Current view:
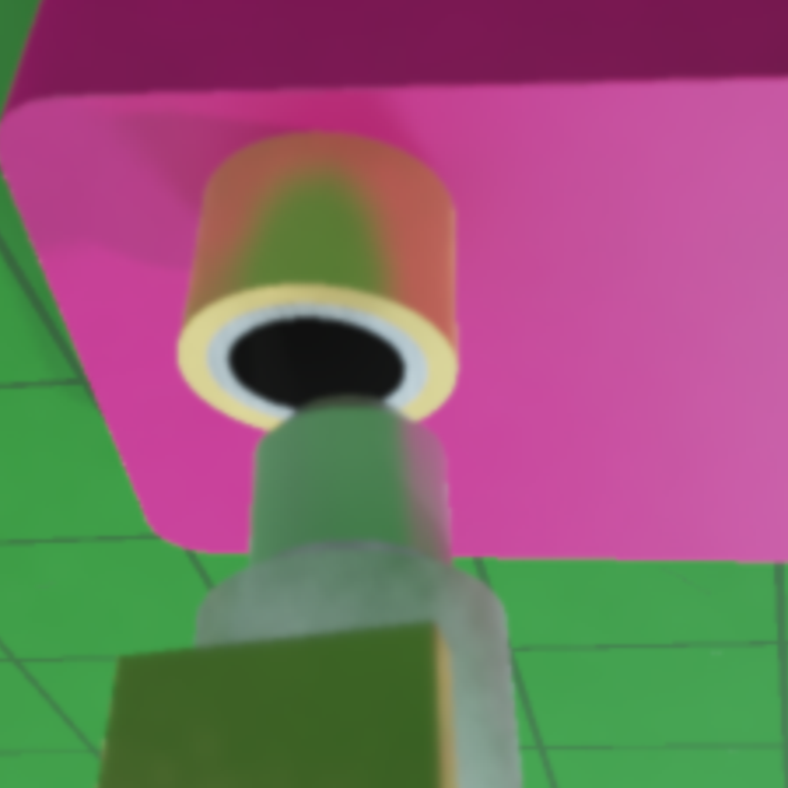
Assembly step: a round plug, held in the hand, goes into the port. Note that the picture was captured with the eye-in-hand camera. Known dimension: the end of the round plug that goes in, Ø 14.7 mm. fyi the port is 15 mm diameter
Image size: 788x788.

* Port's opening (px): [316, 366]
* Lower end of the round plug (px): [349, 432]
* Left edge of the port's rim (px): [226, 359]
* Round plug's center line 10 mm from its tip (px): [350, 565]
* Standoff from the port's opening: 0.6 cm
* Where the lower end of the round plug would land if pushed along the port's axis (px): [353, 359]
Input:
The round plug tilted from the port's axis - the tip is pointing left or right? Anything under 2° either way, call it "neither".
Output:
Left
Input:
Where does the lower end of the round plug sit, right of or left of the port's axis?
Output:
Right
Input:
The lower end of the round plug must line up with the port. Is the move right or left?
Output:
Left
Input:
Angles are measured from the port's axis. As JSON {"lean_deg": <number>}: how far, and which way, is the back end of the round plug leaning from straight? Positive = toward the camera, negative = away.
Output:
{"lean_deg": 2}
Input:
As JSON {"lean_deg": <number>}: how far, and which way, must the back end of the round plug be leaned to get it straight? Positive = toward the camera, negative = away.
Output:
{"lean_deg": -2}
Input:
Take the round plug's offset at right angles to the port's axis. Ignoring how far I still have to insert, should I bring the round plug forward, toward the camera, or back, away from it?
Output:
I should bring it back.
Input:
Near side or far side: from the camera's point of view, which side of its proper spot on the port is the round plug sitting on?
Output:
Near side
